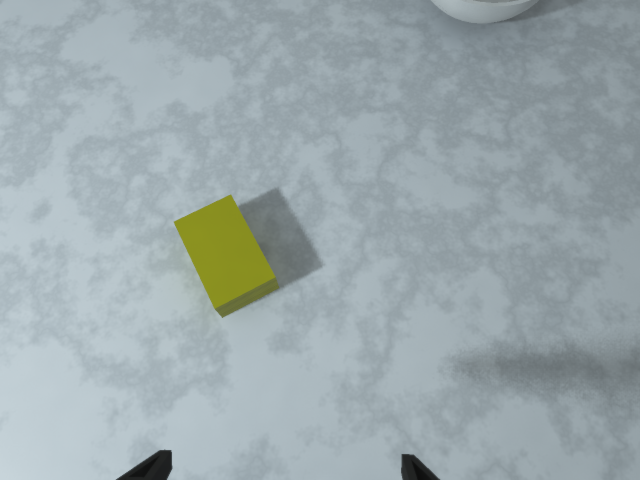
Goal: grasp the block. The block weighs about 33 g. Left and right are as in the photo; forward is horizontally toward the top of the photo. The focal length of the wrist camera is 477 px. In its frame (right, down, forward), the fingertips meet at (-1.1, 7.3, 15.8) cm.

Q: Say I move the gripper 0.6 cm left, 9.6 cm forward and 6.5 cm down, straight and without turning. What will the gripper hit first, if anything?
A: The block

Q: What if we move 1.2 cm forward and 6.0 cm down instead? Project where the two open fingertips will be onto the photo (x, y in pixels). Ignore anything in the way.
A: (215, 425) and (381, 428)

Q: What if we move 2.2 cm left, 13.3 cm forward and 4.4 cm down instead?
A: (186, 179) and (330, 179)
